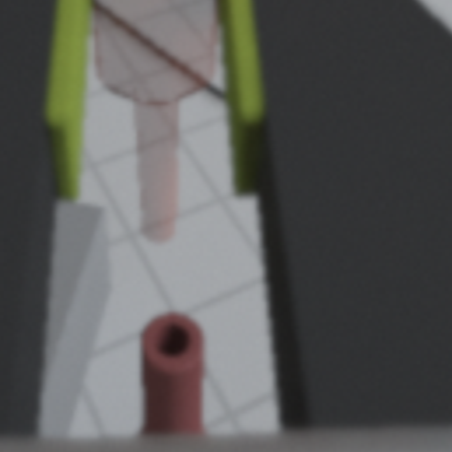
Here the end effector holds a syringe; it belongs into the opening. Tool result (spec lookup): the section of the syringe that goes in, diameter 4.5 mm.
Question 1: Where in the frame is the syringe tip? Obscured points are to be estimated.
(159, 231)

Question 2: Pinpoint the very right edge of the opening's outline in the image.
(191, 339)

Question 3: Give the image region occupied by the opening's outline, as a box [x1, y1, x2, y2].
[153, 323, 191, 357]

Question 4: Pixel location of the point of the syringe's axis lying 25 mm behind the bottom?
(155, 35)

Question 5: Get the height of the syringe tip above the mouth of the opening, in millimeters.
26.2 mm

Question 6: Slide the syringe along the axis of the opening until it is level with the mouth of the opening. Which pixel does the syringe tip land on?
(160, 362)

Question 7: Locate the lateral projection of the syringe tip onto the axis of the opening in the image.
(172, 208)

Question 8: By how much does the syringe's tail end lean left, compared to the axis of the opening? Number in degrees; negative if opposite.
0

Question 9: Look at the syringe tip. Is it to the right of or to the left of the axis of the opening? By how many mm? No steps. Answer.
left, 1.5 mm

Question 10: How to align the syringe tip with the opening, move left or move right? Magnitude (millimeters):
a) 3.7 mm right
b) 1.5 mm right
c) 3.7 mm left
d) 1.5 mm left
b

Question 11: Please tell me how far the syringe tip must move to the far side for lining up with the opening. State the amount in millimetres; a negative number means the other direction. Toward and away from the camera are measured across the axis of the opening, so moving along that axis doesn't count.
3.1

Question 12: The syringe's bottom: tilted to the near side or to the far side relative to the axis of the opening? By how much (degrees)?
near side, 8°

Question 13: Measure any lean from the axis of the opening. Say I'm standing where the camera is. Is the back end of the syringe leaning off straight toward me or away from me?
Away

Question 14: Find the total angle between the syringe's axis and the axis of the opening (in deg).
8°
